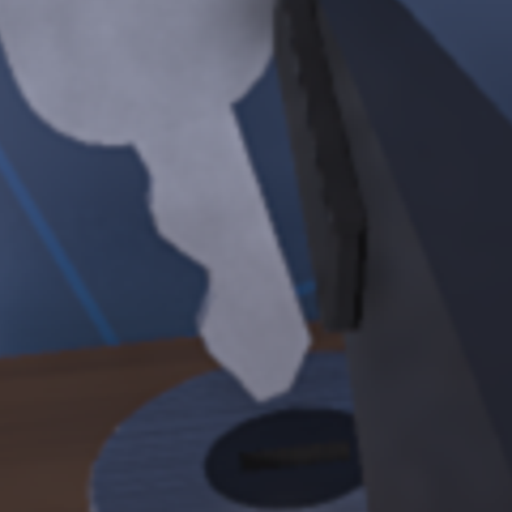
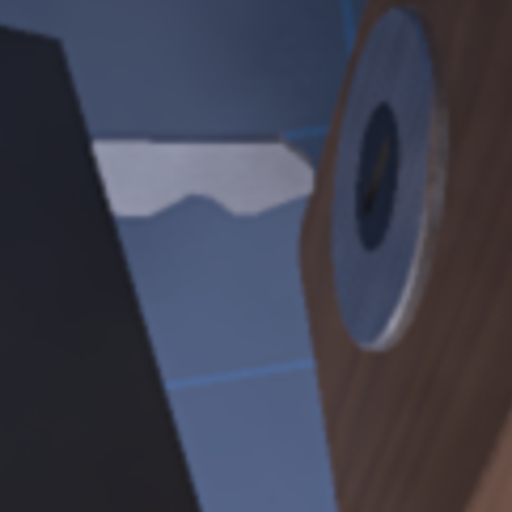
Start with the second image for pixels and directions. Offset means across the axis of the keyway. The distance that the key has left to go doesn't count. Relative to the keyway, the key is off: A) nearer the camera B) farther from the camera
B
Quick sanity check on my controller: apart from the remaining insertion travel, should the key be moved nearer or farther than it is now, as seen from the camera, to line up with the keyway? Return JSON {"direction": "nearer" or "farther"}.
{"direction": "nearer"}
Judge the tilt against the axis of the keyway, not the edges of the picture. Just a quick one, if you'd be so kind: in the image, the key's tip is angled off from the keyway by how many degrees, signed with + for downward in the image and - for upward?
-5.1°
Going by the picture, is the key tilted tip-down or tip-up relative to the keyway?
tip-up
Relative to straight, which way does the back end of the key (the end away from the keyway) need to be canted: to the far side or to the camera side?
Camera side
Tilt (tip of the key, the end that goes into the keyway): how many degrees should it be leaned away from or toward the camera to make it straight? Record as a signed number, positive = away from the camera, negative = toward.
10.5°
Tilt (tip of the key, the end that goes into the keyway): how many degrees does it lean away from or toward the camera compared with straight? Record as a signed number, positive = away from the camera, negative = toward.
-10.5°
